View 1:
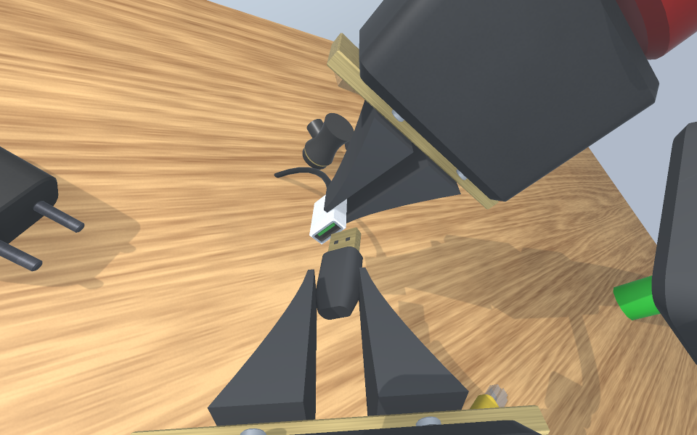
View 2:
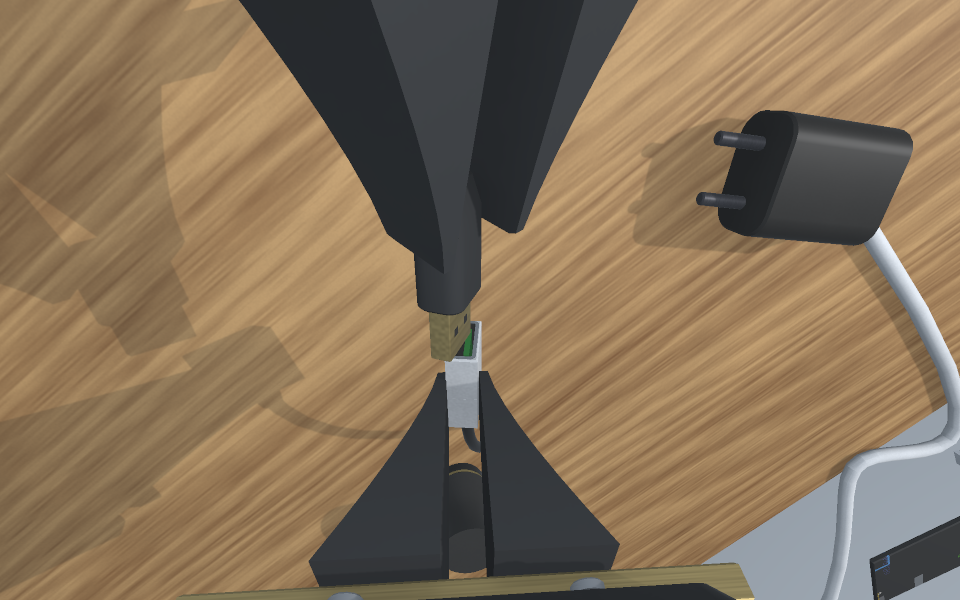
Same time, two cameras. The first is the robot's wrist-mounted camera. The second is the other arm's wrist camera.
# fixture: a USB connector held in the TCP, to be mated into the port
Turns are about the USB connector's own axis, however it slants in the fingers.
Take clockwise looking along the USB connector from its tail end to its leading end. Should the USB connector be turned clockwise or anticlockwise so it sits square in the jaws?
Clockwise
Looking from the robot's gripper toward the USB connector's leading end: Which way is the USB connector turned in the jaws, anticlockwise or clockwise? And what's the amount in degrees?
28° anticlockwise
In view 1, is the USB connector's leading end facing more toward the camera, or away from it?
Away
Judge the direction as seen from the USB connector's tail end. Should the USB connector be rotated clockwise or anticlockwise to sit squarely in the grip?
Clockwise
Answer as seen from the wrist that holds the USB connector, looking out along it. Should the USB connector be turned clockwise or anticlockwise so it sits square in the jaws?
Clockwise
